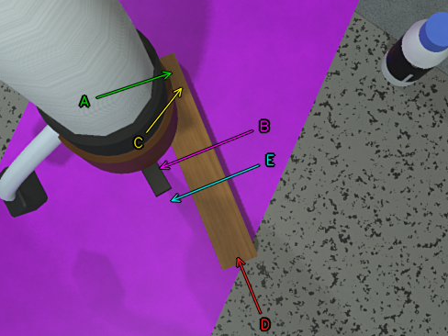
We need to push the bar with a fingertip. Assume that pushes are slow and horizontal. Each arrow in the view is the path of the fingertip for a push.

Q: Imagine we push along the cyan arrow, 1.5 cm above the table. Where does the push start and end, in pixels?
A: From (258, 165) to (171, 200)

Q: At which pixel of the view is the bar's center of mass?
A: (198, 161)

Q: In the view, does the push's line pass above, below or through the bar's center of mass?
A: Below it

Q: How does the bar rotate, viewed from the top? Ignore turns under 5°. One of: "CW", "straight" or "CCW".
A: CW
